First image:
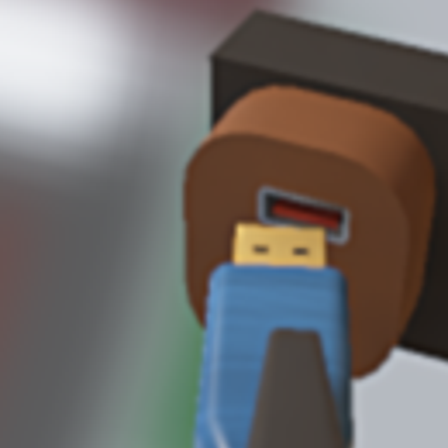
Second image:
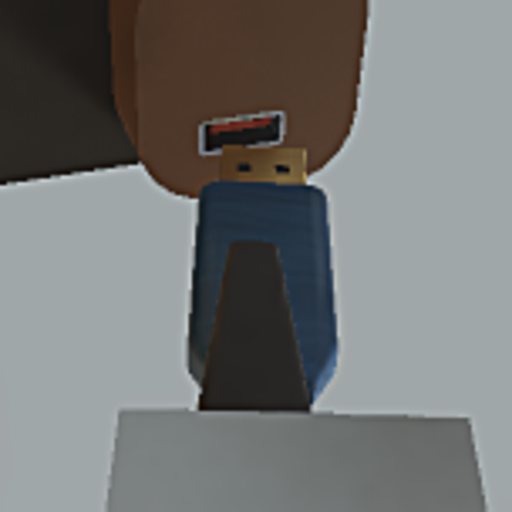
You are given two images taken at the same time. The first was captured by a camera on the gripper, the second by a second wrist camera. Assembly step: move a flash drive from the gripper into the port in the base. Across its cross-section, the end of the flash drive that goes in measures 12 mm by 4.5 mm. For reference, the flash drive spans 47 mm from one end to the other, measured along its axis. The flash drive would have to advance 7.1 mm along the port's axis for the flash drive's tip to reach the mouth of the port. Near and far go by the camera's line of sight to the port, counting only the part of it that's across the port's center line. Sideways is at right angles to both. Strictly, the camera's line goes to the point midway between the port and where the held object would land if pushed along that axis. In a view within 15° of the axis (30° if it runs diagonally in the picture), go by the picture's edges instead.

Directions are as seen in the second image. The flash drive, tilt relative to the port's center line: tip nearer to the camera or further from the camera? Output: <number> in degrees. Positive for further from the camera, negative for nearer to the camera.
10

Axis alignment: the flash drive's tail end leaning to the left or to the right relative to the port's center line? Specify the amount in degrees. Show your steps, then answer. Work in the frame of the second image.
Tip at [262, 158]
10 mm back along its center line: [262, 199]
If it were straight, that would be at [287, 198]
The difference has a component of 21.6 px to the left
At about 7.14 px/mm, that's 21.6 / 7.14 = 3.0 mm
Its tail end leans asin(3.0 / 10) = 17° that way, so its tip points to the right
Answer: 17° left
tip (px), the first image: [280, 240]
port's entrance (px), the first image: [303, 215]
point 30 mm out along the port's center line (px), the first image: [220, 339]
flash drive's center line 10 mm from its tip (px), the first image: [279, 283]
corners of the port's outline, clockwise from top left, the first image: [264, 191], [344, 211], [342, 239], [263, 218]
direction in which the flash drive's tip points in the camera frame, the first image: [-0.05, -0.67, 0.74]
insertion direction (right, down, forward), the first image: [0.29, -0.62, 0.73]
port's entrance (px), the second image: [242, 133]
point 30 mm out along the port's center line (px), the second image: [316, 256]
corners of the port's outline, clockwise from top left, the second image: [203, 125], [280, 114], [279, 140], [202, 152]
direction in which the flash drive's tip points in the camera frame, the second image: [-0.05, -0.67, 0.74]
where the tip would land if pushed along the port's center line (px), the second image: [246, 132]
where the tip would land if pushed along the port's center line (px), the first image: [298, 214]
